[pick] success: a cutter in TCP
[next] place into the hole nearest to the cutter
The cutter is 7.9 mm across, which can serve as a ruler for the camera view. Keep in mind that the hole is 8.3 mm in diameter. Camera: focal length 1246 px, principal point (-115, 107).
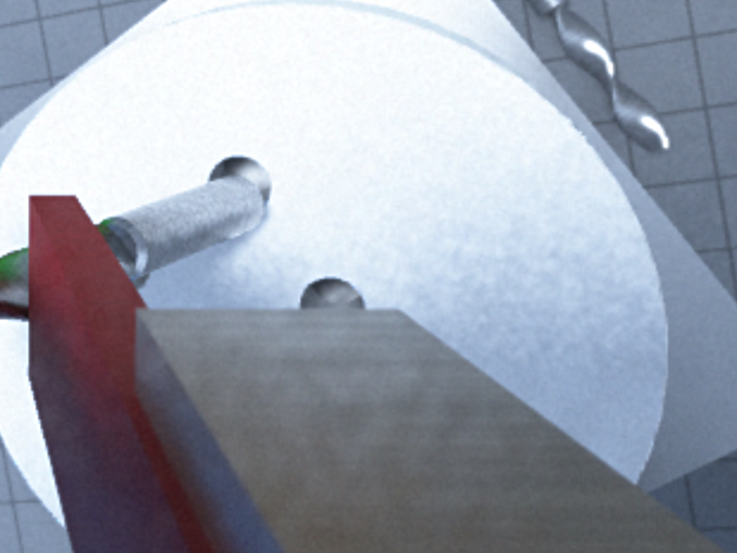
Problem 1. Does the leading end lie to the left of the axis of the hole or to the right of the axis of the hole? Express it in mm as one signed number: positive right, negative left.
0
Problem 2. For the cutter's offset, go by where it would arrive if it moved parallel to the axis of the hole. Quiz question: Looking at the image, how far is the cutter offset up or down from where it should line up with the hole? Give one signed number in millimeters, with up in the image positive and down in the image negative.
-2 mm
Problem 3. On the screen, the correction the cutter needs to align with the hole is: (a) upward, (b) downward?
(a) upward
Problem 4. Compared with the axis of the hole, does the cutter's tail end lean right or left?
left
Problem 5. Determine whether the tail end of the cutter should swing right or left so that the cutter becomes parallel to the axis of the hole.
right
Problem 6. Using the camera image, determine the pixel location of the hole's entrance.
(238, 186)
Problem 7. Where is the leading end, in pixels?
(239, 202)
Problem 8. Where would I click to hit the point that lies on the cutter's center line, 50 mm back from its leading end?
(12, 290)
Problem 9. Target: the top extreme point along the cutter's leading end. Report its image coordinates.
(240, 179)
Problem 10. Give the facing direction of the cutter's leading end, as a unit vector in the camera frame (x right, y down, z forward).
[0.69, -0.14, 0.71]
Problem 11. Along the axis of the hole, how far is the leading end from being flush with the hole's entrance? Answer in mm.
Unclear from nearly end-on: roughly 0 to 18 mm. A look from the side would settle it.
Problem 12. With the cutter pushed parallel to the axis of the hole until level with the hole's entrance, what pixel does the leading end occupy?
(241, 199)
